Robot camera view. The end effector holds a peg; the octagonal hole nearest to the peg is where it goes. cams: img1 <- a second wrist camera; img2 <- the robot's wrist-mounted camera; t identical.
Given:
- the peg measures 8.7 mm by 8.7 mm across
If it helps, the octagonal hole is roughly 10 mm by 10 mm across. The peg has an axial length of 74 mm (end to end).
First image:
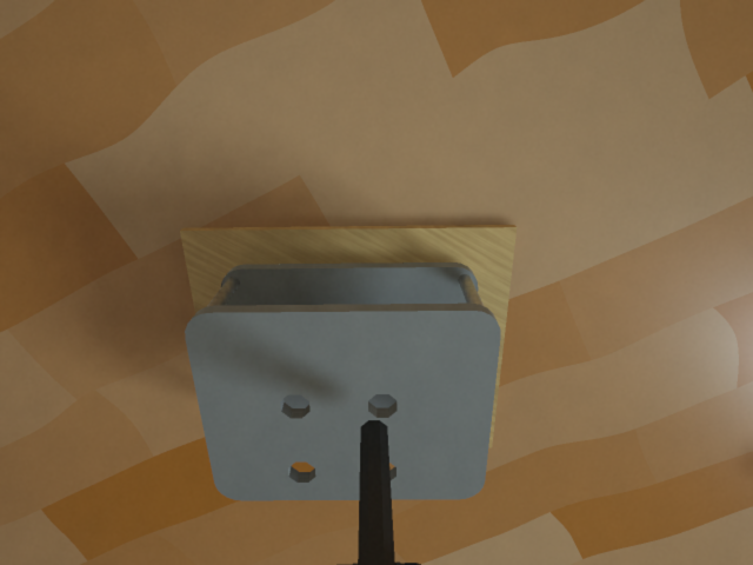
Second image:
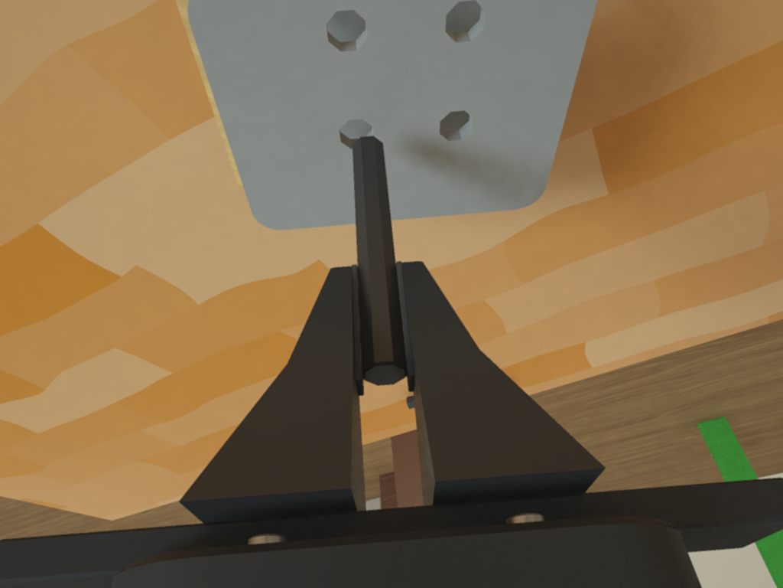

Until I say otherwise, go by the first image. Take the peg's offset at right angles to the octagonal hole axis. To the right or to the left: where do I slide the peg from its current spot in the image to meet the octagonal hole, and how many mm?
To the right, 3 mm

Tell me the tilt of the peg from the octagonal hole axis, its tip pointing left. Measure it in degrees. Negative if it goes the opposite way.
1

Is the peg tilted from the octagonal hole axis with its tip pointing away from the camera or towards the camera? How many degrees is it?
Towards, 1°

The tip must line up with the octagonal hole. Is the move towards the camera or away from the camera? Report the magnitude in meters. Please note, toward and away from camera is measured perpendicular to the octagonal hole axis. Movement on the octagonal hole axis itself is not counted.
Towards, 0.002 m

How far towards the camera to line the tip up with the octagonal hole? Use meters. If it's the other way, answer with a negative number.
0.002
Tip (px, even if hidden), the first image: [374, 429]
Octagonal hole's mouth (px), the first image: [382, 406]
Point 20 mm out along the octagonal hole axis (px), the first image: [383, 448]
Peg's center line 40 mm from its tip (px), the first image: [376, 542]
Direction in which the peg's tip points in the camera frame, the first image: [-0.02, -0.41, 0.91]
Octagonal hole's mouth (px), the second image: [356, 134]
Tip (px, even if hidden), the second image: [367, 148]
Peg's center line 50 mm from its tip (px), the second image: [377, 281]
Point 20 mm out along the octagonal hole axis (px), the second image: [360, 177]
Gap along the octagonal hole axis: 0.010 m
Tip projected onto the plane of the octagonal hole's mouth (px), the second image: [365, 128]
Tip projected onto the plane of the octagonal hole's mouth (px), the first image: [374, 410]
